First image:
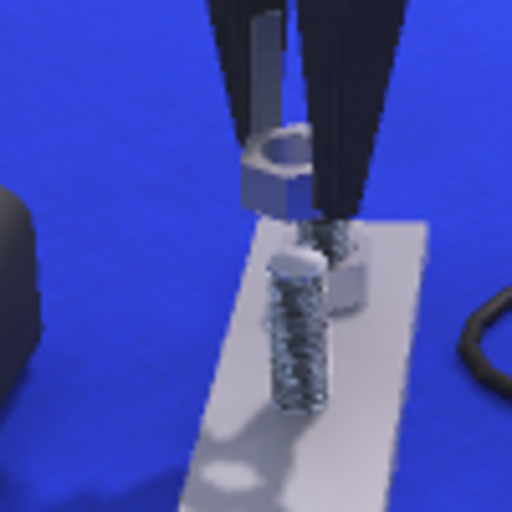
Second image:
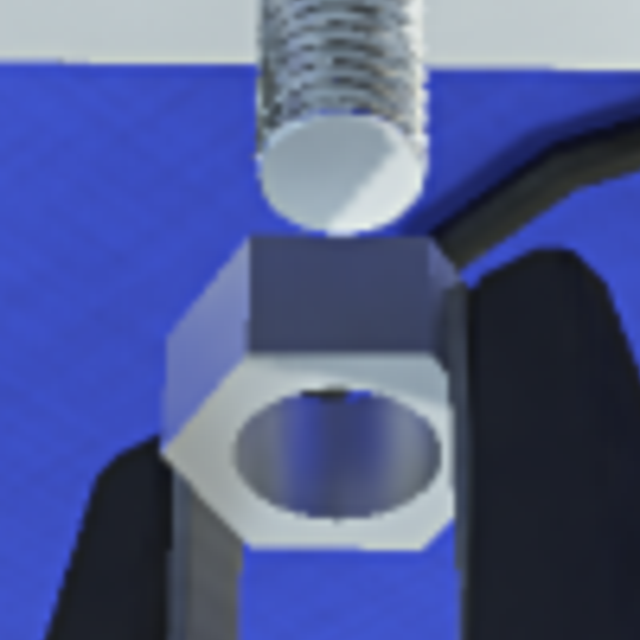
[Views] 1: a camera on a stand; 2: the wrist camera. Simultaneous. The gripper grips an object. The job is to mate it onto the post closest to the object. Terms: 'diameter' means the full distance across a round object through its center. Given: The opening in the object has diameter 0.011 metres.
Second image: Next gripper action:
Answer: It's lined up and straight, so slide it straight on.
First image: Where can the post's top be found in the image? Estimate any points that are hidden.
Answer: [297, 261]
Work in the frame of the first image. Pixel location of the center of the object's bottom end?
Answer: [295, 197]
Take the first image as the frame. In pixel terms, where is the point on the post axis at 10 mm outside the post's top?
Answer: [295, 207]
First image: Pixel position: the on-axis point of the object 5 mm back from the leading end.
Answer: [294, 169]
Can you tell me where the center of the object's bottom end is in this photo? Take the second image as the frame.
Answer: [338, 334]
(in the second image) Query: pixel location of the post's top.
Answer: [339, 177]
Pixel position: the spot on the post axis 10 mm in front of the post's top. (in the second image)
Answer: [338, 308]
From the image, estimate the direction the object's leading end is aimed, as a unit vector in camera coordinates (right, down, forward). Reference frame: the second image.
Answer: [0.00, -0.79, 0.61]
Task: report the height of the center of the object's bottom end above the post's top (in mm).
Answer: 11.9 mm
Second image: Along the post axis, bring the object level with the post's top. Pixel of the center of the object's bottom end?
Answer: [339, 177]
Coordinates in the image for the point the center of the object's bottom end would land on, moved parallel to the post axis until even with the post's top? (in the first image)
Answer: [297, 261]
